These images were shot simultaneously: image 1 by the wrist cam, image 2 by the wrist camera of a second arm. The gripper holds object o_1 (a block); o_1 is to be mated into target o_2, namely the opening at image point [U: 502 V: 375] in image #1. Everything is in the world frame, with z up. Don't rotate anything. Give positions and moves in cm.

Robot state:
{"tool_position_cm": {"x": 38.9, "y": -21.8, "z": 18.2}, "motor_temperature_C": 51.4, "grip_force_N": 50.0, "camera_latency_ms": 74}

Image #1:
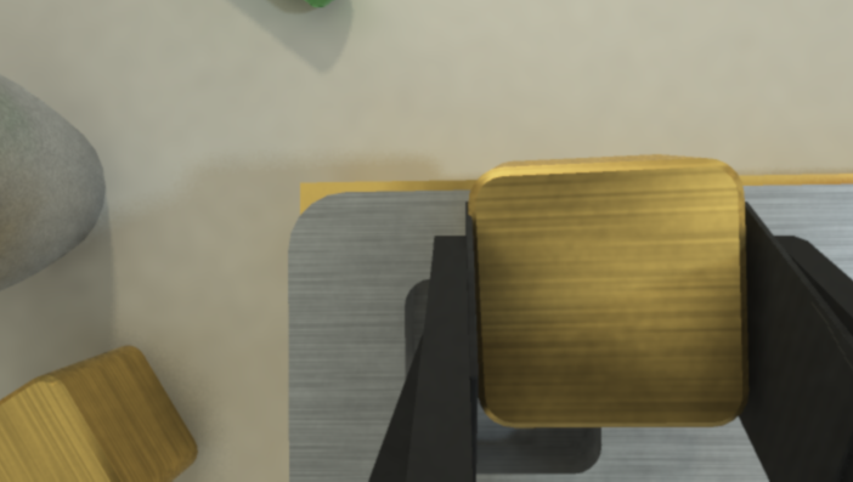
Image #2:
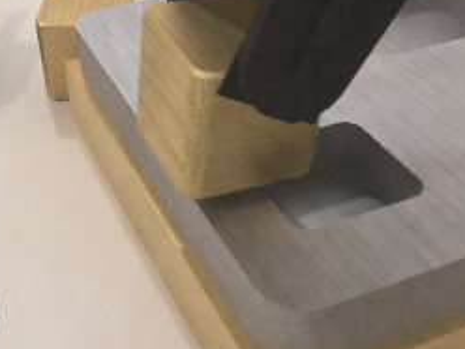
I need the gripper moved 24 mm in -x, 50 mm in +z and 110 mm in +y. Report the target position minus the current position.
{"x": -2.4, "y": 11.0, "z": 5.0}
